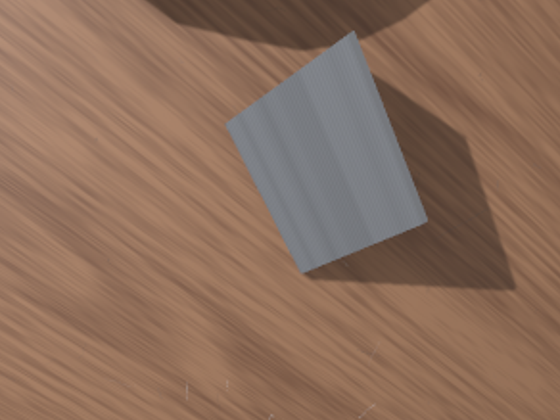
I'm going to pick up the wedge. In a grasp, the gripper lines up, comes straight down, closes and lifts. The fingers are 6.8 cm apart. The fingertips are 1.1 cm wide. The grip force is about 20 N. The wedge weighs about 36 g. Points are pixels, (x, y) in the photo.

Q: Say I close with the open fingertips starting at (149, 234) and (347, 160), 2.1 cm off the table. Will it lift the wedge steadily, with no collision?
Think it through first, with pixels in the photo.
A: Way in: a finger hits the wedge at (376, 127).
Answer: No
